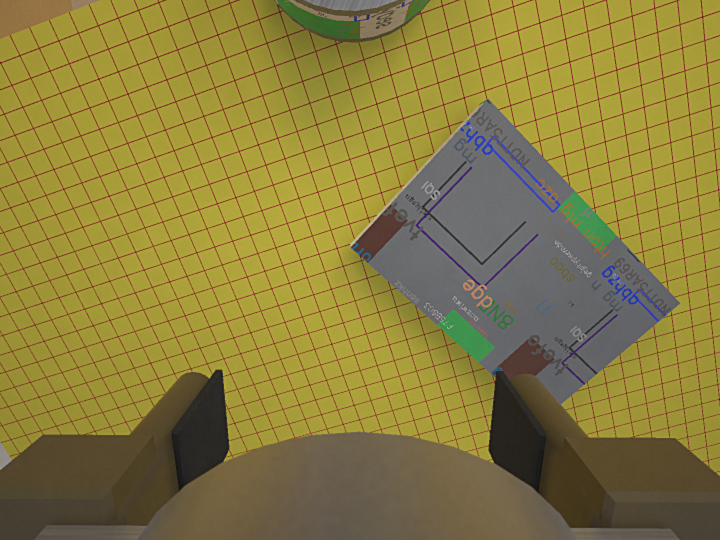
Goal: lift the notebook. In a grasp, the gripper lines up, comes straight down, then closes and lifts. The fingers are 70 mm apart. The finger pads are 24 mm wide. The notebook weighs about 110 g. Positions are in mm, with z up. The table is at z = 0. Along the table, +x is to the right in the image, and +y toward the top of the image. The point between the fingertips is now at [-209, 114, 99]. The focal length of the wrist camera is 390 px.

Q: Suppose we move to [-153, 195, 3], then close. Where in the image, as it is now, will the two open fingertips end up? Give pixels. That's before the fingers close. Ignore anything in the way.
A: [404, 124] and [559, 125]

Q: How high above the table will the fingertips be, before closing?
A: 3 mm

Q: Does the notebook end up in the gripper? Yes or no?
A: No
